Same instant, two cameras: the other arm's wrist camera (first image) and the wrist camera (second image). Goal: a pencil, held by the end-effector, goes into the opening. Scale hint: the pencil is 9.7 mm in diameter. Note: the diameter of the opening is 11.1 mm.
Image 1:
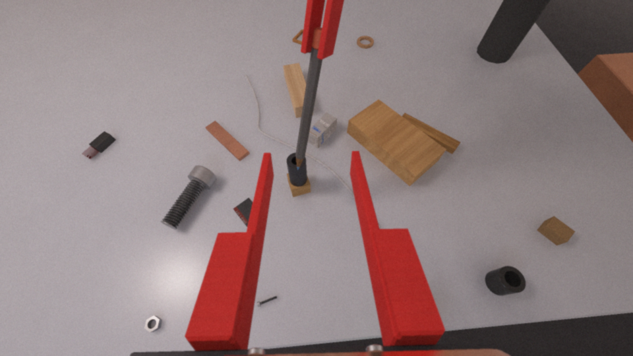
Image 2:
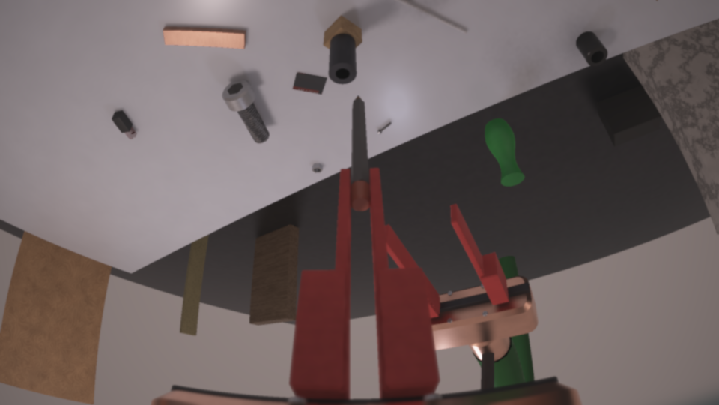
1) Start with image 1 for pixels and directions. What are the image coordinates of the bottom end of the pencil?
(297, 169)
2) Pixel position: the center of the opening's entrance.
(296, 160)
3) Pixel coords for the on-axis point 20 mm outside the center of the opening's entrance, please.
(295, 150)
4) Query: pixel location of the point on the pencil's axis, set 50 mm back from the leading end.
(304, 128)
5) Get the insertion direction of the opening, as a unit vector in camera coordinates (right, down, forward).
[0.01, 0.49, 0.87]
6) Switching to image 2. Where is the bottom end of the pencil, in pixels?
(358, 95)
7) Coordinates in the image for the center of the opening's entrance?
(342, 73)
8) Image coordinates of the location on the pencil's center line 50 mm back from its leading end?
(358, 123)
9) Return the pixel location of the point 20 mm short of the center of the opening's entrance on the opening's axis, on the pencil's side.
(342, 90)
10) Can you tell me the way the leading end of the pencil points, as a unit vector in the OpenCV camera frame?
[-0.02, -0.63, 0.78]
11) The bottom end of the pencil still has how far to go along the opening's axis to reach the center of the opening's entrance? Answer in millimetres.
10.7 mm
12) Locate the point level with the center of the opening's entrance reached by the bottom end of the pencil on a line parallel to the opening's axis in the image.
(357, 86)
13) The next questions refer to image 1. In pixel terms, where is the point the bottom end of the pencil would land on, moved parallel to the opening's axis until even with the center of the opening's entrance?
(298, 174)
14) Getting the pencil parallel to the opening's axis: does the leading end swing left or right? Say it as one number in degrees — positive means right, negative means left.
+12.1
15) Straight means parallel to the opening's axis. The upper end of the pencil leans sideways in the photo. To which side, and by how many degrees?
Right, 12.1°
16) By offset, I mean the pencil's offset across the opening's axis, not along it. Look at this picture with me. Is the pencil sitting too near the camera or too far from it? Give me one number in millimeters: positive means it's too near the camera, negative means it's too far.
+18.2 mm
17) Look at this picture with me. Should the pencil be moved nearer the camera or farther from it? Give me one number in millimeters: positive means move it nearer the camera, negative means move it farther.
-18.2 mm
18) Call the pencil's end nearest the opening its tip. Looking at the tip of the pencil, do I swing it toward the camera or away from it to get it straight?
Away
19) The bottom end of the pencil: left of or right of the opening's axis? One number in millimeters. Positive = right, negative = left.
+0.6
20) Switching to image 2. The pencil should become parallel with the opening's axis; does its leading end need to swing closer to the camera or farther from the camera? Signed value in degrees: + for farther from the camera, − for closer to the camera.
-21.3
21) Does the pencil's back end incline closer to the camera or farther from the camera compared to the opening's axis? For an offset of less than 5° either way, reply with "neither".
Closer
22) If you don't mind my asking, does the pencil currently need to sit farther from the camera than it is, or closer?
closer
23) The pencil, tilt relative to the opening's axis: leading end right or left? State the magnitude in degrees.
Right, 1.1°
